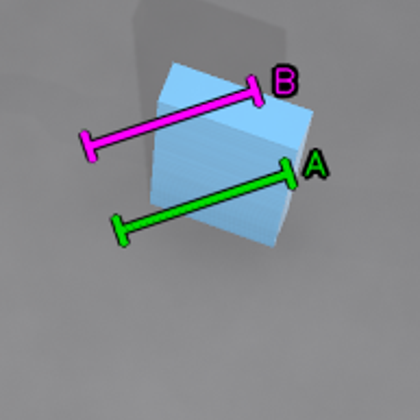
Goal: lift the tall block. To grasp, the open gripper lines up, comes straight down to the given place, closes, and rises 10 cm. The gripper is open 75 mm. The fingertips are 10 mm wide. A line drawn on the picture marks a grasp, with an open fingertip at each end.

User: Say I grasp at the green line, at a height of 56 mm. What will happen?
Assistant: A finger hits the tall block on the way in.
